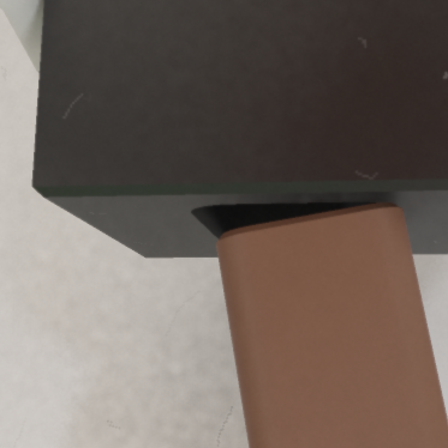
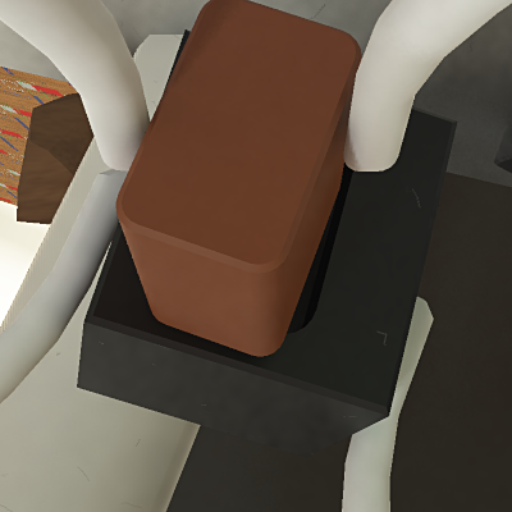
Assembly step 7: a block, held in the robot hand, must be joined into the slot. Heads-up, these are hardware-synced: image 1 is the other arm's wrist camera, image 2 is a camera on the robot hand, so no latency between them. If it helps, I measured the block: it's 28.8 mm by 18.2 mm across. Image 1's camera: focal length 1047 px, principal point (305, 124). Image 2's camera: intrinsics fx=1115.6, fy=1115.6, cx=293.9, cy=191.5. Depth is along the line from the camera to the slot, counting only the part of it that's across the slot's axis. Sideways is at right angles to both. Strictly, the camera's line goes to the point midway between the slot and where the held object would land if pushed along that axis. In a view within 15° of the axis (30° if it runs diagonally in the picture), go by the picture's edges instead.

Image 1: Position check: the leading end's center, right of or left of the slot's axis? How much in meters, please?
Right, 0.0003 m
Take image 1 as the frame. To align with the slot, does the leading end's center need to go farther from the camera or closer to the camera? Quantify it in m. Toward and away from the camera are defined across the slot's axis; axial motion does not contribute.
Farther, 0.0058 m
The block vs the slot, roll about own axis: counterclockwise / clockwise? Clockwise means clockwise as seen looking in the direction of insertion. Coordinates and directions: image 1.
Clockwise
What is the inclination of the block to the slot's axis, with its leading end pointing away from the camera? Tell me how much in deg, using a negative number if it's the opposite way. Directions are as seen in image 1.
+1
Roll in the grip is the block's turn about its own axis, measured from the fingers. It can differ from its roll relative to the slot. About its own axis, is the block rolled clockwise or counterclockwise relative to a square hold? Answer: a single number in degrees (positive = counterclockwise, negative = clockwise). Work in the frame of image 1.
-20
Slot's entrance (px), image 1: (305, 229)
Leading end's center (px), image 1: (308, 240)
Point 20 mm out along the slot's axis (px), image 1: (305, 414)
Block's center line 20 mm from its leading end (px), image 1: (344, 433)
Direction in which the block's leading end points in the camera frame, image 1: [-0.18, -0.95, 0.27]
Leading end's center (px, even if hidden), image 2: (247, 241)
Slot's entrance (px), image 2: (262, 208)
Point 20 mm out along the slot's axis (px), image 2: (290, 156)
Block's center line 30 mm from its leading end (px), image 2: (243, 149)
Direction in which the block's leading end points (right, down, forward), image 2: [-0.02, 0.37, 0.93]
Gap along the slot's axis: 0.0021 m
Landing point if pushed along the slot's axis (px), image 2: (245, 245)
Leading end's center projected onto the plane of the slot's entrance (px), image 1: (308, 220)
